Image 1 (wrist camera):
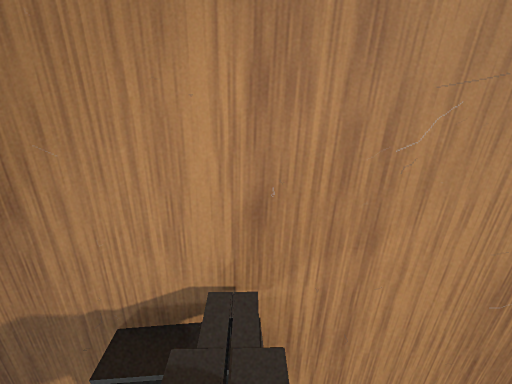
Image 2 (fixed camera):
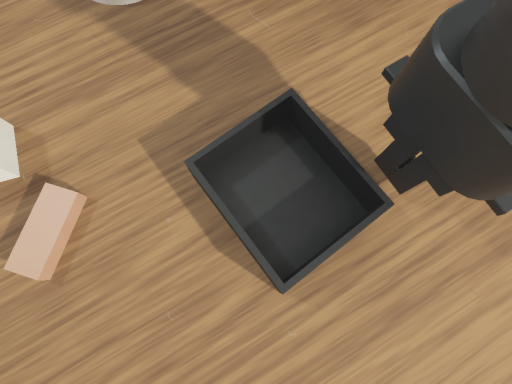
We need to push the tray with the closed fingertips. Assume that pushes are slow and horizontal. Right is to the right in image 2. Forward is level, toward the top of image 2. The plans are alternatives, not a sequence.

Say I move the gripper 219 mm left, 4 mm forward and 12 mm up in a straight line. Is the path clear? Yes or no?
No

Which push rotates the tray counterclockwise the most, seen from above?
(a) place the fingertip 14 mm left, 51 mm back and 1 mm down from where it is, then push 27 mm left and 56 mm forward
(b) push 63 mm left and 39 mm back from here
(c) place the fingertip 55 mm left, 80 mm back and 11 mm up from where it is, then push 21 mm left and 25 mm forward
(a)

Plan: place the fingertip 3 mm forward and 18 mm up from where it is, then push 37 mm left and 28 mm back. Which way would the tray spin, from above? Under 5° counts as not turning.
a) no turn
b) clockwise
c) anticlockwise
b
